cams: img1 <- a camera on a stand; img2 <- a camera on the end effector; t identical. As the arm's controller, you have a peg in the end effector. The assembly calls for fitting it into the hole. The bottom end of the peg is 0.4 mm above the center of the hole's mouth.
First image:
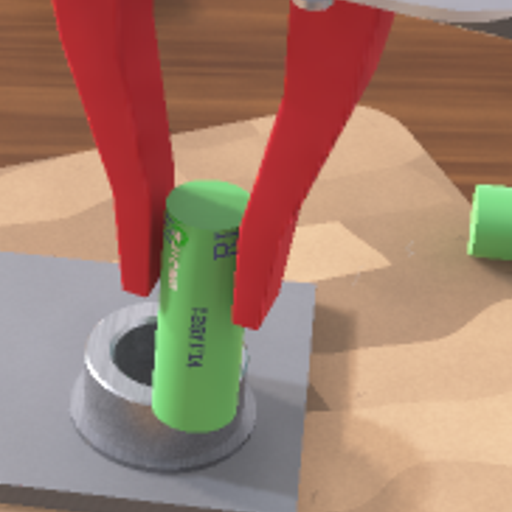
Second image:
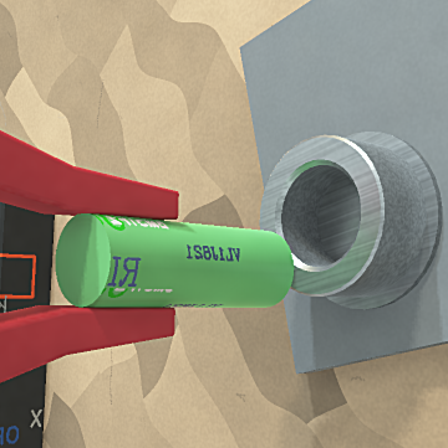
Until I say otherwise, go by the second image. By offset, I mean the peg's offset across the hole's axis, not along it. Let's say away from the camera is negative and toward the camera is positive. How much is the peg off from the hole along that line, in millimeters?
-9.9 mm
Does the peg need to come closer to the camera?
Yes.
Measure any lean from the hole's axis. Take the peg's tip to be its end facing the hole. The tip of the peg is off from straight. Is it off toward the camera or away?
away
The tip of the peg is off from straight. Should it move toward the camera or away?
toward
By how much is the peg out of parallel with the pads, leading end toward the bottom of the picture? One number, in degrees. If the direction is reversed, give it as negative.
0.9
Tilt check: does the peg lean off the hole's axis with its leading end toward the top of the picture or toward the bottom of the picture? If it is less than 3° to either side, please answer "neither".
neither
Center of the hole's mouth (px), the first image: (166,351)
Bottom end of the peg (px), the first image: (194,405)
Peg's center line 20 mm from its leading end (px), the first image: (203,299)
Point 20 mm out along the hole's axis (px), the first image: (172,249)
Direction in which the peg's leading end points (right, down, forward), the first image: [-0.01, 0.82, 0.58]
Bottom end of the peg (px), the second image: (264,269)
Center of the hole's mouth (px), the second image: (315,215)
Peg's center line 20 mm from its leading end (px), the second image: (174,264)
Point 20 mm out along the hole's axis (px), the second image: (221,205)
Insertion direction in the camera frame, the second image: [0.76, 0.04, 0.65]
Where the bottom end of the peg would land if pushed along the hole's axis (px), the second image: (266,269)
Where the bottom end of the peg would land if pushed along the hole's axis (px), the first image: (193,407)
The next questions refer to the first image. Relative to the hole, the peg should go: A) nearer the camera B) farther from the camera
B
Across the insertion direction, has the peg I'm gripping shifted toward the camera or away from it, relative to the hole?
It has shifted toward the camera.
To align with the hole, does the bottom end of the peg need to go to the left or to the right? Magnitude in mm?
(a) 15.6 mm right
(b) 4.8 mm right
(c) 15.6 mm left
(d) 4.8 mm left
d
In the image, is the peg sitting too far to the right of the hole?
Yes
